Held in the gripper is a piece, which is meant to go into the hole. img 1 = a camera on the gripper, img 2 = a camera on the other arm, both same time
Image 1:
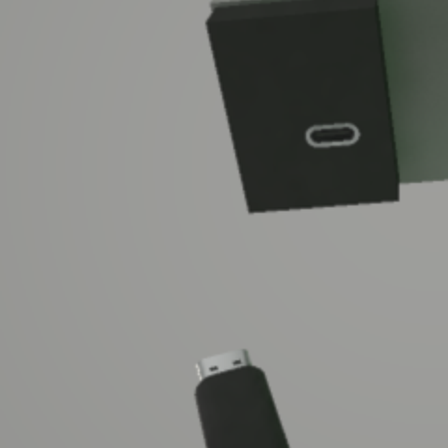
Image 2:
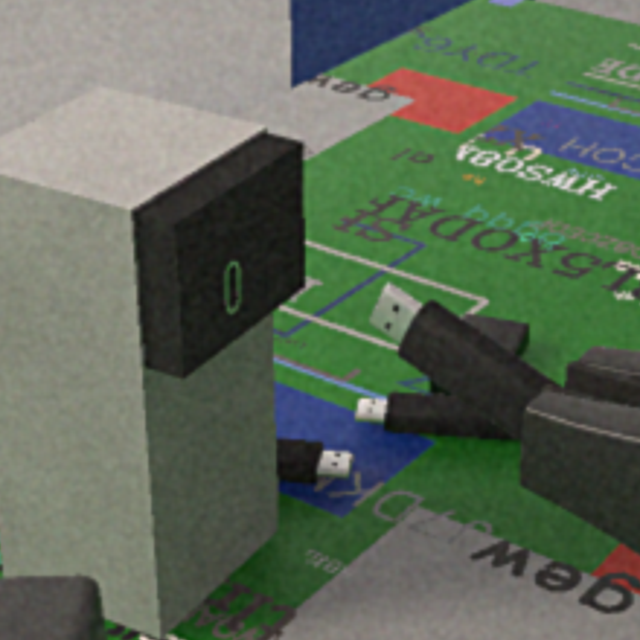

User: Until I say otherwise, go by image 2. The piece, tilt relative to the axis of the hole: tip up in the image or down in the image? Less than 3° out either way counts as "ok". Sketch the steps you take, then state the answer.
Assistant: Tip at [379, 302]
20 mm back along its center line: [480, 372]
If it were straight, that would be at [490, 333]
The difference has a component of 39.7 px down in the image
At about 6.35 px/mm, that's 39.7 / 6.35 = 6.3 mm
Its tail end leans asin(6.3 / 20) = 18° that way, so its tip points up in the image
Answer: Up

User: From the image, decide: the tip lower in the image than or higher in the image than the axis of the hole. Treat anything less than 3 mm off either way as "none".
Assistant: Higher

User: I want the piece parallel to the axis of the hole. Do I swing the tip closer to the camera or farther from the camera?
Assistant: Farther

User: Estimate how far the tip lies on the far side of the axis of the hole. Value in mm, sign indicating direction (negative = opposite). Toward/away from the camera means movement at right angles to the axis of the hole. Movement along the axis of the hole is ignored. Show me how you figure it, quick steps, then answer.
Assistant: Image 2: tip at [379, 302], hole at [232, 287]
Image 1: tip at [222, 358], hole at [332, 135]
Let g be the gap along the axis, d the offset away from image 2's camera, and s the offset downward in image 2
s ≈ -4.3 mm
In image 2 it looks 23.2 mm out along the axis: 0.86 g + 0.51 d = 23.2
In image 1 it looks 39.4 mm out along the axis: 0.46 g - 0.86 d + 0.21 s = 39.4
Solving: g = 41.6 mm, d = -24.6 mm
Answer: -24.6

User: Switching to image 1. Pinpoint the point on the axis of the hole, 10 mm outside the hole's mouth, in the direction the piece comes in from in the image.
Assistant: [327, 159]

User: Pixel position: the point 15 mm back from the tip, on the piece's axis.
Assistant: [240, 420]

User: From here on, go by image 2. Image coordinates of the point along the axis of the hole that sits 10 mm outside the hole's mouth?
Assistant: [278, 300]

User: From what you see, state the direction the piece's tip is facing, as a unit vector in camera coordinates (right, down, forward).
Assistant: [-0.81, -0.55, 0.21]

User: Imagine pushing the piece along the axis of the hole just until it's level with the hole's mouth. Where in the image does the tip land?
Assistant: [168, 243]

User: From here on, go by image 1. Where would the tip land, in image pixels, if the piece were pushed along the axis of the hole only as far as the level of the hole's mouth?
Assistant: [264, 221]
